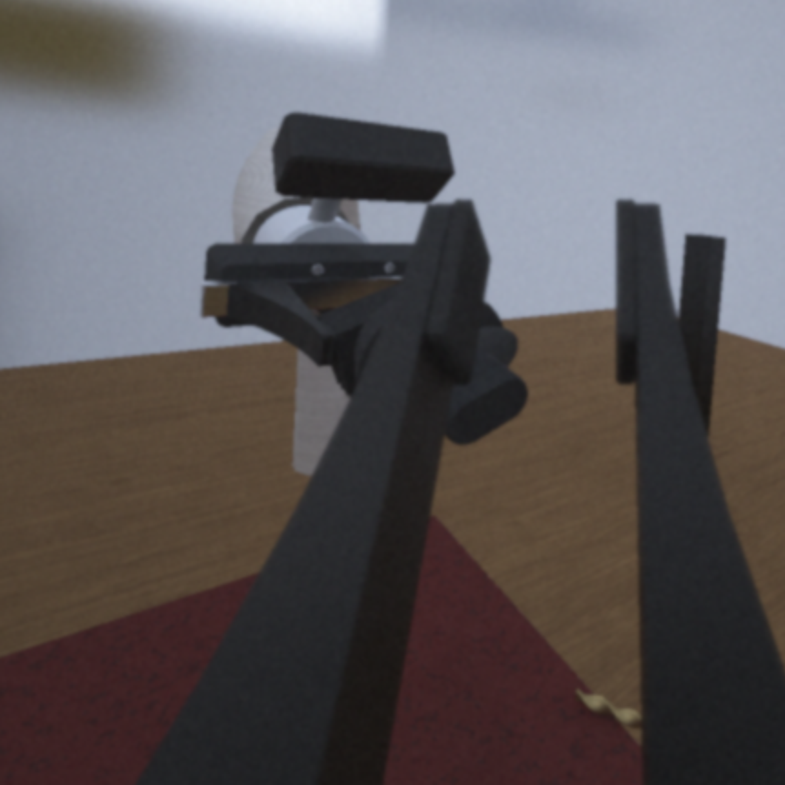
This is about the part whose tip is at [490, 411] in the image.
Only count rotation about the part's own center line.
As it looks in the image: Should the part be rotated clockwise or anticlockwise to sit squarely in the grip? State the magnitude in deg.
clockwise, 21°
